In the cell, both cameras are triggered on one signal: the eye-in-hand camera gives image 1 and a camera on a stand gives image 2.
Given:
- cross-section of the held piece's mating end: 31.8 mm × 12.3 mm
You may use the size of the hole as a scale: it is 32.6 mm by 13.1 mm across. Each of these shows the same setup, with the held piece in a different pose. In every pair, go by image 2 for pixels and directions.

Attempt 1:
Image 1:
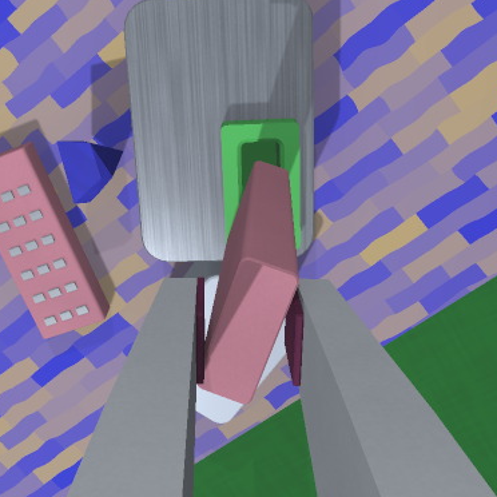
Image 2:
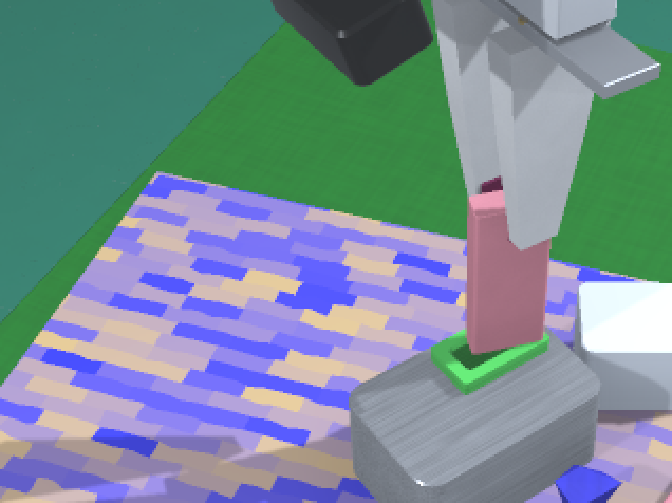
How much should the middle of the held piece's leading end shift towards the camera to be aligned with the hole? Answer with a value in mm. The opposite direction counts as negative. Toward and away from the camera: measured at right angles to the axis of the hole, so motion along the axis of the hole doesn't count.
2.7

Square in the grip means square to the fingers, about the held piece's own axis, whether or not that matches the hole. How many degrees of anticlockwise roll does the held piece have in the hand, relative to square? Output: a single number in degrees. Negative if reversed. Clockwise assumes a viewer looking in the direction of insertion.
-18

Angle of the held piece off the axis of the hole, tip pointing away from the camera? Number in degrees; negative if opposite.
5

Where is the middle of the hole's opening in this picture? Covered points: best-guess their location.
[490, 342]

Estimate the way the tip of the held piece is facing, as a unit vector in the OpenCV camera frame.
[0.01, 0.71, 0.70]

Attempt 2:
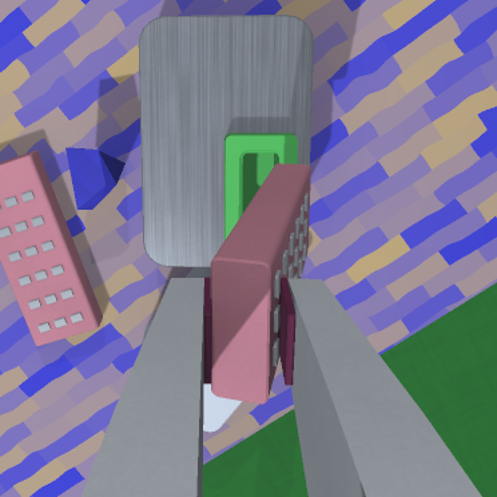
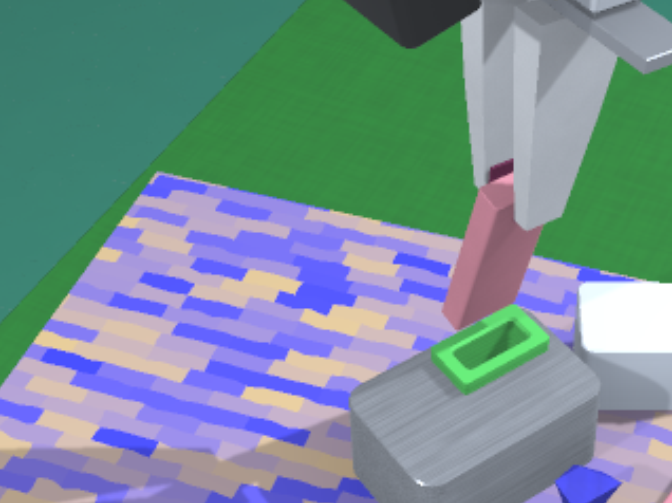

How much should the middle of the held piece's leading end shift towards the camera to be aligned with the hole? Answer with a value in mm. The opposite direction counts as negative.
7.4

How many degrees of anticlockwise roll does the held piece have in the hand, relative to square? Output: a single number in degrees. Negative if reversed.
0

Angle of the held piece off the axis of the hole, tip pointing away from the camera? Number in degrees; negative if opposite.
10

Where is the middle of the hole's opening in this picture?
[490, 342]

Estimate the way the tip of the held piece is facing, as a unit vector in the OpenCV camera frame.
[-0.16, 0.63, 0.76]

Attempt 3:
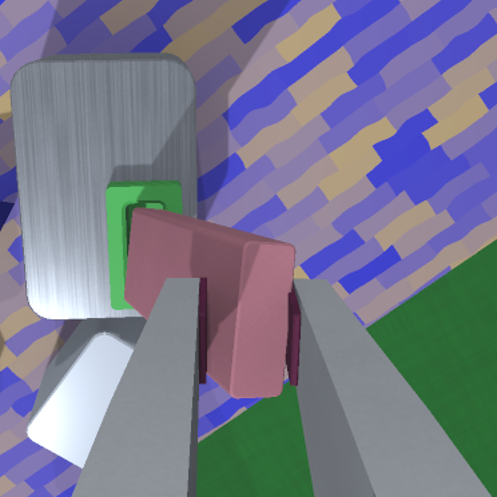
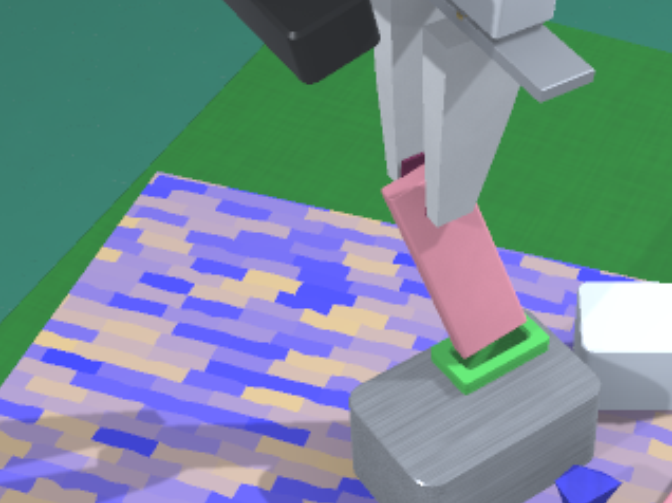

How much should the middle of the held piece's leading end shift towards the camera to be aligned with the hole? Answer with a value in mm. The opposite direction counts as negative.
0.0

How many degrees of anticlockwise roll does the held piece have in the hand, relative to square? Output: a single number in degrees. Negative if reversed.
-6

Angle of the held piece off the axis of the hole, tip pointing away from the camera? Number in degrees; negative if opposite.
-7

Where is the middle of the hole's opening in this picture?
[490, 342]

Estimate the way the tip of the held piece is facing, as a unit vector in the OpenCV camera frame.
[0.35, 0.80, 0.49]

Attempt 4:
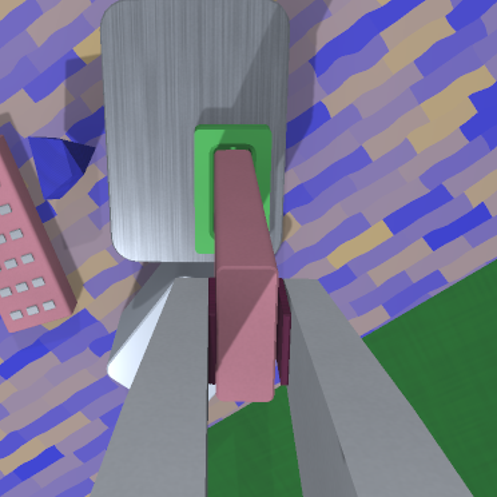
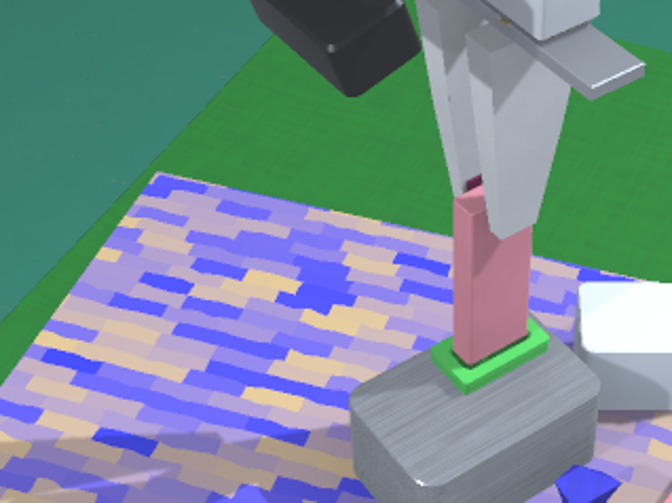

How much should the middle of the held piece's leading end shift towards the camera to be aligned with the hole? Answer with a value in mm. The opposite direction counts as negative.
0.0

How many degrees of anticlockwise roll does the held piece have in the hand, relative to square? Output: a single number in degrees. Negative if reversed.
0

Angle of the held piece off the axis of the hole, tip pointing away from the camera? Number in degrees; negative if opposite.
0

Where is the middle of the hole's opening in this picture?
[490, 342]

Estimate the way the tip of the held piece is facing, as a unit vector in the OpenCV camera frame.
[0.01, 0.77, 0.64]

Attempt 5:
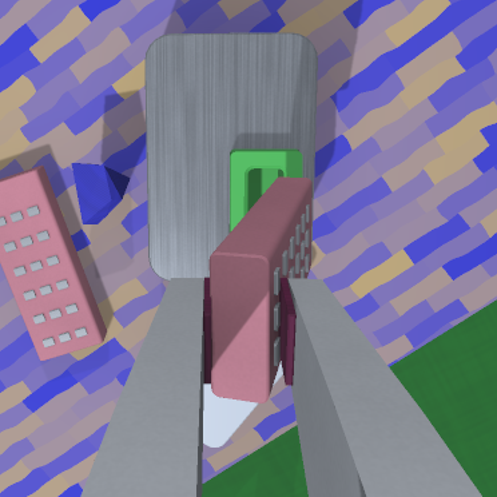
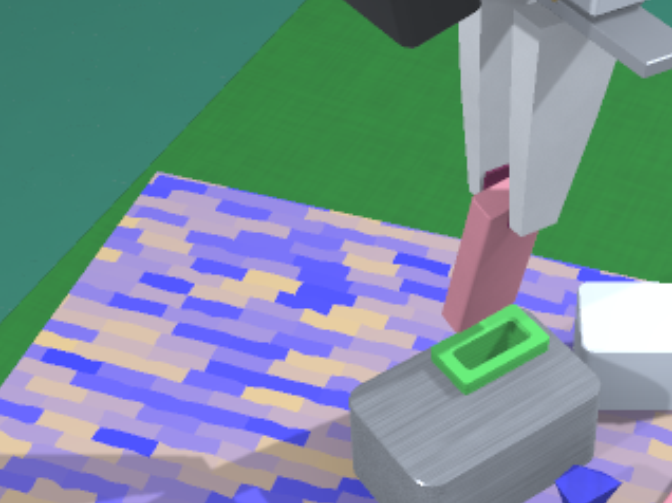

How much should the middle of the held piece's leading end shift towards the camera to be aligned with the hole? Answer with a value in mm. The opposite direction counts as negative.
6.0

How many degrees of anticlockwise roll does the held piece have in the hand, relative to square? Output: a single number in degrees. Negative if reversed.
1

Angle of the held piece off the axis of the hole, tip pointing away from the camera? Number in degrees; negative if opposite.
13

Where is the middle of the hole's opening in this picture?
[490, 342]

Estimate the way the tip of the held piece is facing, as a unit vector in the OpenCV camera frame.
[-0.13, 0.60, 0.79]

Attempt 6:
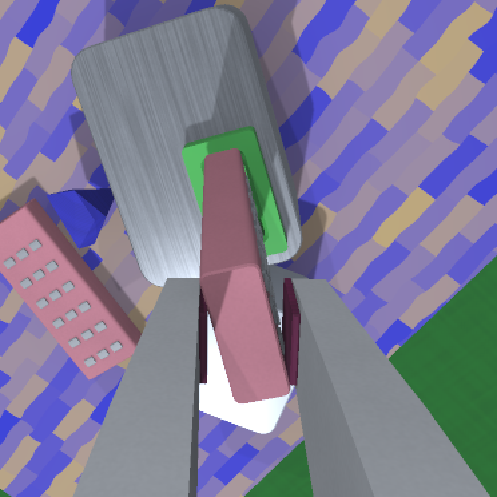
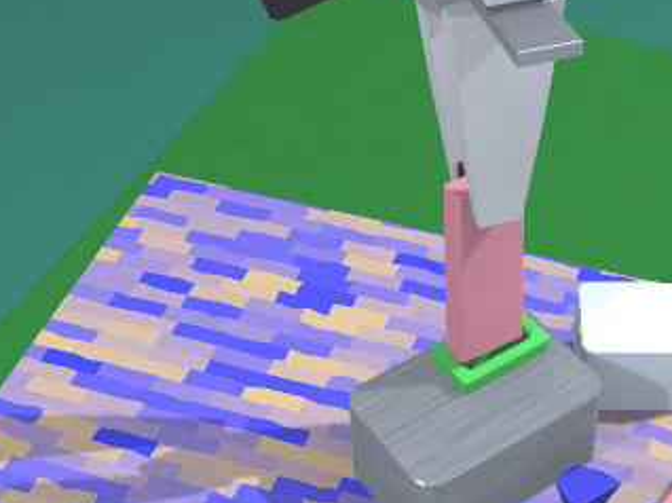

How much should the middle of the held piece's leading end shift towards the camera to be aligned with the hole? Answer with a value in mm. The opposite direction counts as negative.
-1.8

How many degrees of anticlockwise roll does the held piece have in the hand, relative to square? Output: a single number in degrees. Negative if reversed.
14

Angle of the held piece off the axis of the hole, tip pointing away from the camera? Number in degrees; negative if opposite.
-5

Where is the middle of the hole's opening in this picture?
[490, 342]

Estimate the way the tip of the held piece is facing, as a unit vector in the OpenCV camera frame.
[0.02, 0.83, 0.56]
